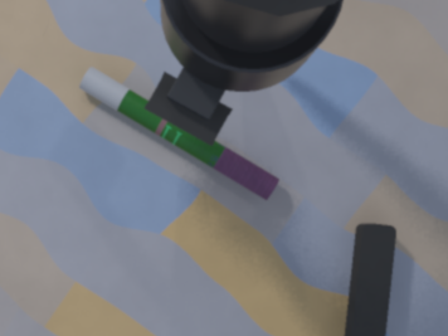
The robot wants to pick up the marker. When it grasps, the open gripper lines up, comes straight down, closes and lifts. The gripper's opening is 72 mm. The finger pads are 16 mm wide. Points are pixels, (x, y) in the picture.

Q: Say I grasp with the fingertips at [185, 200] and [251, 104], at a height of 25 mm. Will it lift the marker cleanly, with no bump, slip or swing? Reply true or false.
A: false
